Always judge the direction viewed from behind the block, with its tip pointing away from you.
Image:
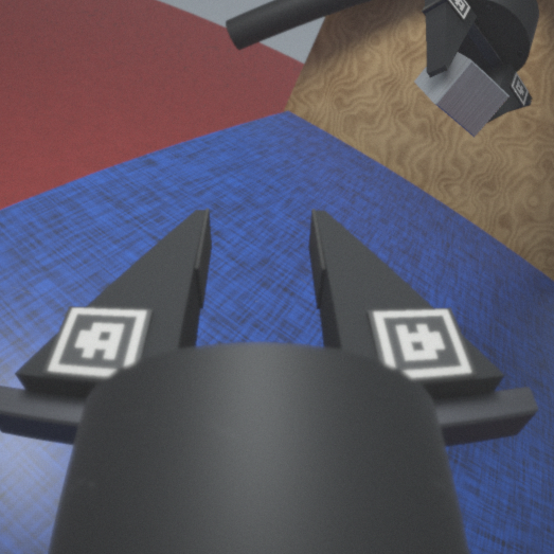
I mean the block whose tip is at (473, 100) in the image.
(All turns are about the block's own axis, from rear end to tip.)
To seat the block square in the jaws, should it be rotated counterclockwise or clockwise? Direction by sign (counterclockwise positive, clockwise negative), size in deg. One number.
+12.0

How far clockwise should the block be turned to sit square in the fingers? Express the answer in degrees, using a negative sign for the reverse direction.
-12.0
